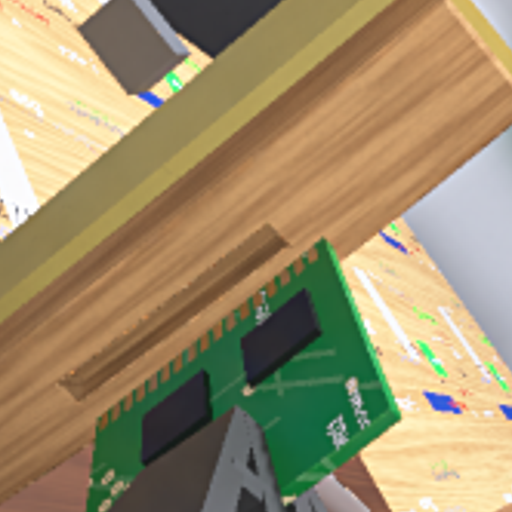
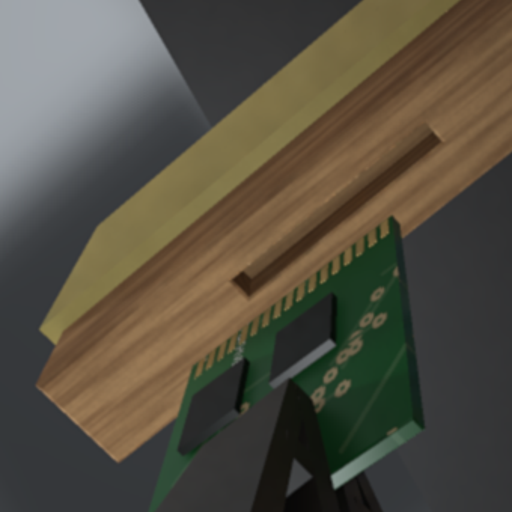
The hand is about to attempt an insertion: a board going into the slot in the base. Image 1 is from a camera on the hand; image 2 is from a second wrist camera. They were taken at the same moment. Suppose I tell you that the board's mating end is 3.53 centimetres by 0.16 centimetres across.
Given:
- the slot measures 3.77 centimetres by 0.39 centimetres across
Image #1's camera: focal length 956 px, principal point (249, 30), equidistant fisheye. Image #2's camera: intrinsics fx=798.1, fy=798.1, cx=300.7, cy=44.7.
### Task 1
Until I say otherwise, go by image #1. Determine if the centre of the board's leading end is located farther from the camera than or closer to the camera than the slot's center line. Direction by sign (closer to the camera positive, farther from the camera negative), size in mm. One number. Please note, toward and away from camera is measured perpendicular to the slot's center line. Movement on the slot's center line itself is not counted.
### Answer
+6.4
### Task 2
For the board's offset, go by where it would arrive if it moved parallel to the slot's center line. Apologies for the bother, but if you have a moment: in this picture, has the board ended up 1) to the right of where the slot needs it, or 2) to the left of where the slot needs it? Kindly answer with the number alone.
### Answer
1
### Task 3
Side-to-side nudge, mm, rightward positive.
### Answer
-5.5 mm
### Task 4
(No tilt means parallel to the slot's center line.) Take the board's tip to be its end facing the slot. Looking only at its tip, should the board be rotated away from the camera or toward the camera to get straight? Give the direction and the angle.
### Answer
Toward the camera, 3°
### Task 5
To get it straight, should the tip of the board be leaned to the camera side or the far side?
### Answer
Lean it 3° to the camera side.
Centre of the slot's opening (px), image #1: (167, 320)
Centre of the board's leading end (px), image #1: (210, 335)
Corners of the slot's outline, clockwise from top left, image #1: (58, 384), (267, 225), (287, 246), (78, 403)
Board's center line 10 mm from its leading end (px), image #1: (214, 379)
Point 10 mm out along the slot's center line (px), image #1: (161, 360)
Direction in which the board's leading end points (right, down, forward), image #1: [-0.07, -0.17, 0.98]
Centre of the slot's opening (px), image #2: (335, 212)
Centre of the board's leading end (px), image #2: (292, 296)
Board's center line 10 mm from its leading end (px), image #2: (286, 342)
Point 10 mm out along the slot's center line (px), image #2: (338, 243)
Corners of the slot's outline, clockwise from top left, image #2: (231, 280), (425, 122), (442, 142), (248, 298)
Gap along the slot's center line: 13.7 mm
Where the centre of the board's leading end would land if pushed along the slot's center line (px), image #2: (293, 248)
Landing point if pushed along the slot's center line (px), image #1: (214, 282)
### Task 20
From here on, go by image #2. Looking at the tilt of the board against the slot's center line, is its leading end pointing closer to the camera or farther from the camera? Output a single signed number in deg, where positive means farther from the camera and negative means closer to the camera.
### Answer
-2
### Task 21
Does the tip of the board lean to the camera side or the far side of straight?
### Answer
It leans to the camera side, by 2°.
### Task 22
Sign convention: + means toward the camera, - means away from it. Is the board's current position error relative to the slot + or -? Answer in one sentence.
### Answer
The error is -.
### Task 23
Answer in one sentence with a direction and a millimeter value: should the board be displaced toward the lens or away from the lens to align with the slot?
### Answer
It should be displaced 5.4 mm toward the lens.
